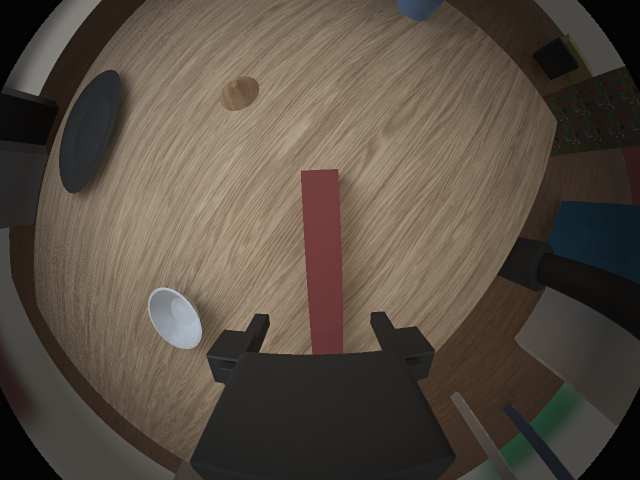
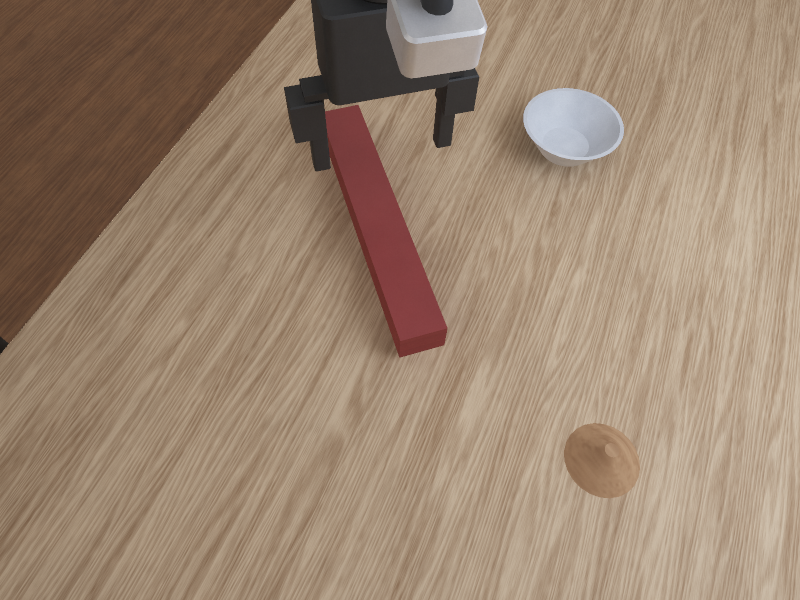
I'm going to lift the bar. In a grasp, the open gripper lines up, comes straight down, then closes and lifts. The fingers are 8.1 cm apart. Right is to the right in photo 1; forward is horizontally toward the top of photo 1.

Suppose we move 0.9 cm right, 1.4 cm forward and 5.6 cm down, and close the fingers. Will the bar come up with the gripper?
No

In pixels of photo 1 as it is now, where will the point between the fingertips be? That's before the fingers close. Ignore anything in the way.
(328, 281)

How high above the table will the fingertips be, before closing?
3.1 cm

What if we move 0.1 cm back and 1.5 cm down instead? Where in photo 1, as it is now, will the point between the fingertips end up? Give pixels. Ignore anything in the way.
(319, 311)

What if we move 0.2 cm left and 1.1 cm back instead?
(318, 330)

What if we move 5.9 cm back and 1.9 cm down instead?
(319, 360)

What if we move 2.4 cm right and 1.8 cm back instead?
(348, 337)
